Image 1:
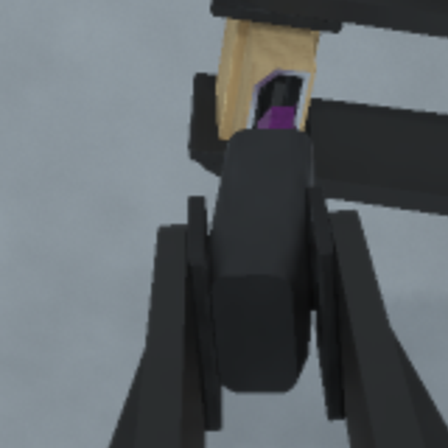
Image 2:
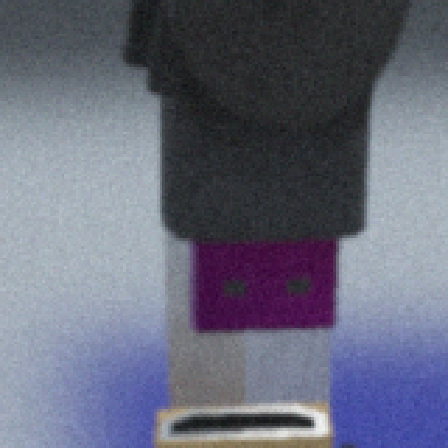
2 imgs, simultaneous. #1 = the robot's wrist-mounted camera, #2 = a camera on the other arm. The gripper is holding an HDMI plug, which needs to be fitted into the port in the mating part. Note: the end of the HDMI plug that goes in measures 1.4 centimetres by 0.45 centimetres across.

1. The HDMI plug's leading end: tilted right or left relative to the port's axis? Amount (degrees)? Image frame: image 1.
7° right
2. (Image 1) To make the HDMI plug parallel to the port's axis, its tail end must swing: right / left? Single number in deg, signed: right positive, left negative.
7
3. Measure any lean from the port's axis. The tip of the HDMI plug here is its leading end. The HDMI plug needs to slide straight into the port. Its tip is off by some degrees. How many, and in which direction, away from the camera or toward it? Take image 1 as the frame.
5 degrees, away from the camera.
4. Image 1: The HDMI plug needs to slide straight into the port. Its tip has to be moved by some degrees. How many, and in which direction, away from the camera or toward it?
5 degrees, toward the camera.
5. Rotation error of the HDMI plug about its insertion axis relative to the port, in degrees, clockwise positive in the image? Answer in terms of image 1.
-13
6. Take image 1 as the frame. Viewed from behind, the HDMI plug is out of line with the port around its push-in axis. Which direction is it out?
Counterclockwise
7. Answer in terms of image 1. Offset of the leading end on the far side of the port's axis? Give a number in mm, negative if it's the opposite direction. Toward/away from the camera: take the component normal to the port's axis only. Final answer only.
-2.0
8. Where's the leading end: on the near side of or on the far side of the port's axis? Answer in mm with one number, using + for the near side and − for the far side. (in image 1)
2.0
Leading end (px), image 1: [279, 155]
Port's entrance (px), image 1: [273, 123]
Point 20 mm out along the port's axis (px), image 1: [283, 219]
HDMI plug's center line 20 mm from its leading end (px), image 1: [266, 248]
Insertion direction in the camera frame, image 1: [-0.06, -0.66, 0.74]
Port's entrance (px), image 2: [243, 422]
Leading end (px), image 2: [260, 327]
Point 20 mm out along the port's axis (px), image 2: [235, 226]
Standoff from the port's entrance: 9.9 mm
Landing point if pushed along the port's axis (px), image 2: [263, 421]
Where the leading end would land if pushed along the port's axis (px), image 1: [275, 110]
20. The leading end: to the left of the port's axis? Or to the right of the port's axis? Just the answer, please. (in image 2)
Right
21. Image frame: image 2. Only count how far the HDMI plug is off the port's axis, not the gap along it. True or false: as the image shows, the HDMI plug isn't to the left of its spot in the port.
True
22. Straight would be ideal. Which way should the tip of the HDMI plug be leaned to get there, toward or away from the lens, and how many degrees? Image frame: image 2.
Away from the lens, 8°
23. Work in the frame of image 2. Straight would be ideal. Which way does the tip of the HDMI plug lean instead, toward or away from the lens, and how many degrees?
Toward the lens, 8°
